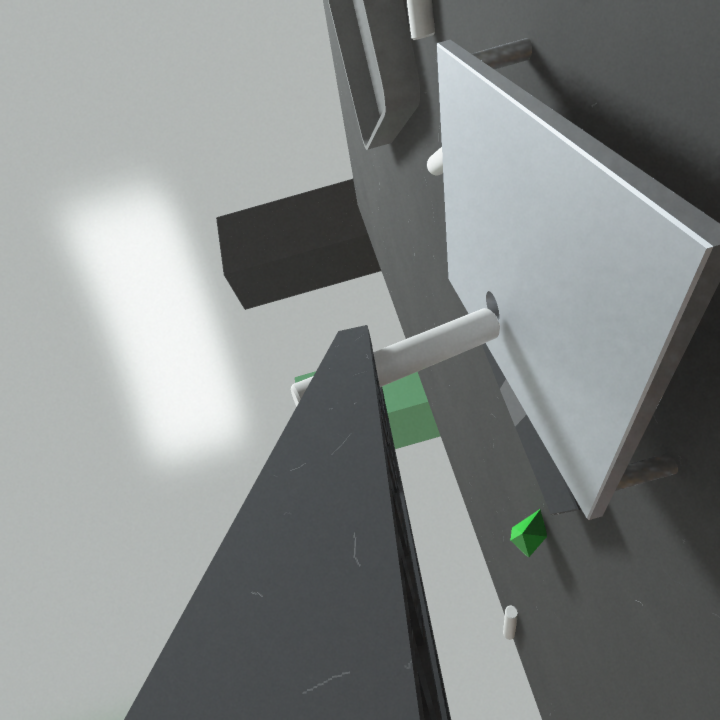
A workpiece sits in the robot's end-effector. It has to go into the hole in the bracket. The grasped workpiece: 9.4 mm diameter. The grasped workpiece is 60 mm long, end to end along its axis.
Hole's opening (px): (492, 307)
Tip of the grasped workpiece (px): (491, 322)
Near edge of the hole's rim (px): (497, 305)
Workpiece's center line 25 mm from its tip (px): (415, 353)
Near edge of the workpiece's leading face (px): (498, 320)
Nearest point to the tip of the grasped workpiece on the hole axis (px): (483, 309)
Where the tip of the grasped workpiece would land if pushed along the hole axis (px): (500, 320)

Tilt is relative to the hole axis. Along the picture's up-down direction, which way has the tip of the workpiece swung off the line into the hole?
Upward

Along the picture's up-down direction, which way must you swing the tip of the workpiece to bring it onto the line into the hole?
Downward

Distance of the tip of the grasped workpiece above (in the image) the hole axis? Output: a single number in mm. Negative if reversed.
-4.2

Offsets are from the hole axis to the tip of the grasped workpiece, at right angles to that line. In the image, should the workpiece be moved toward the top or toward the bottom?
Top

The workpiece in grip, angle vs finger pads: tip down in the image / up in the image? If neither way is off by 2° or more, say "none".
none

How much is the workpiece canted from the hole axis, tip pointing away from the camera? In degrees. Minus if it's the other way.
+15

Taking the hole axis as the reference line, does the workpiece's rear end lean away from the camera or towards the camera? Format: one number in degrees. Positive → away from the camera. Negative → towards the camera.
-15

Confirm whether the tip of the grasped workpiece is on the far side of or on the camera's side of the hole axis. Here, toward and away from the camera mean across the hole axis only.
Camera's side

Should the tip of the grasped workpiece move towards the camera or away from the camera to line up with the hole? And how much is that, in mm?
3.5 mm away
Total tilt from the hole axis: 16°
